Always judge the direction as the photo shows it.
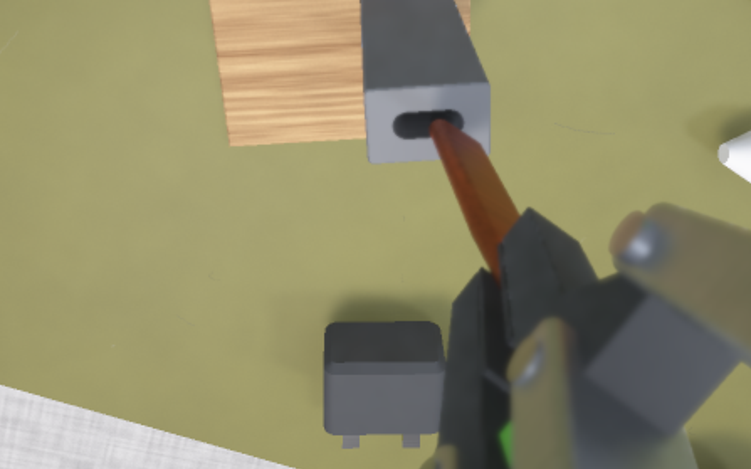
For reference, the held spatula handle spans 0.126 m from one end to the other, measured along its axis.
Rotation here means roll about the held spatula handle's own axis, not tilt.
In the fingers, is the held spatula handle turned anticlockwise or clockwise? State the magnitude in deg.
0.0°
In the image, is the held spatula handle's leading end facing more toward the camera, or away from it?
away
